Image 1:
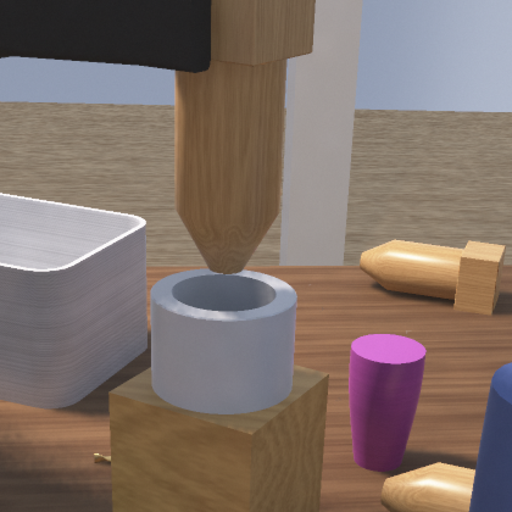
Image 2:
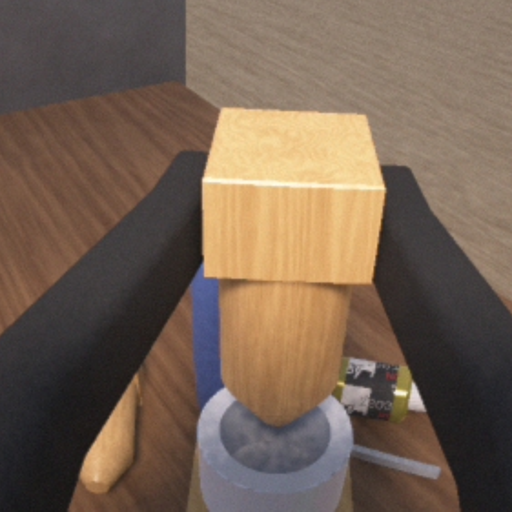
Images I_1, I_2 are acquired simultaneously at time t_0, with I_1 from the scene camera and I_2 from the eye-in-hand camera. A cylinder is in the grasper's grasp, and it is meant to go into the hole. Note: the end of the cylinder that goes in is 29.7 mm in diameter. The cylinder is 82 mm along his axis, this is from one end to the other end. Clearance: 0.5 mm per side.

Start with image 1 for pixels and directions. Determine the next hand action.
It's lined up and straight, so push it straight in.
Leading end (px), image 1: [226, 268]
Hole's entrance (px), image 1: [224, 292]
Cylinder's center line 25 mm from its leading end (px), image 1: [228, 183]
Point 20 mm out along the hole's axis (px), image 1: [225, 226]
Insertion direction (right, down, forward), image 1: [-0.05, 0.88, 0.47]
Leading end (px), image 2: [276, 412]
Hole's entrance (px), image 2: [275, 429]
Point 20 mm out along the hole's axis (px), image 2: [278, 384]
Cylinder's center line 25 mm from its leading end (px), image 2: [280, 349]
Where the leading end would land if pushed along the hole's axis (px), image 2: [275, 428]
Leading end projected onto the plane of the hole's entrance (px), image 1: [225, 292]
